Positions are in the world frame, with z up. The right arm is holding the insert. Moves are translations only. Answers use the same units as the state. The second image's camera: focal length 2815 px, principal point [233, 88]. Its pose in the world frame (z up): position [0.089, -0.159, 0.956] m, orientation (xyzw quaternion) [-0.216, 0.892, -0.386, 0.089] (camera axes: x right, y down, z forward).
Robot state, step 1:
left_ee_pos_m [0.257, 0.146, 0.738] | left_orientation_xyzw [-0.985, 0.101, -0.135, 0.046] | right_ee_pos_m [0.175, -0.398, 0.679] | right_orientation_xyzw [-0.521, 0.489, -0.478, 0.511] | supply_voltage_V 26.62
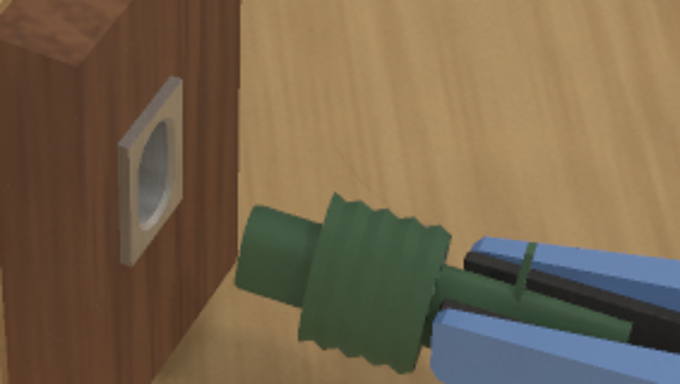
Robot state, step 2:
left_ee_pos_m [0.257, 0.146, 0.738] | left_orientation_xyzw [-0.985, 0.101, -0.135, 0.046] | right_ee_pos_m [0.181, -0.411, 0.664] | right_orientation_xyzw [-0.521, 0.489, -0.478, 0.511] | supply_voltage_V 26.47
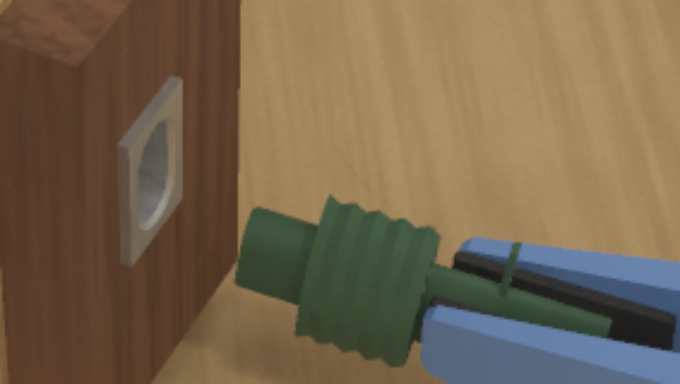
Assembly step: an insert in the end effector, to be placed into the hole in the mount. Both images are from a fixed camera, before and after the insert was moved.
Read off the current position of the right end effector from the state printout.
[0.181, -0.411, 0.664]
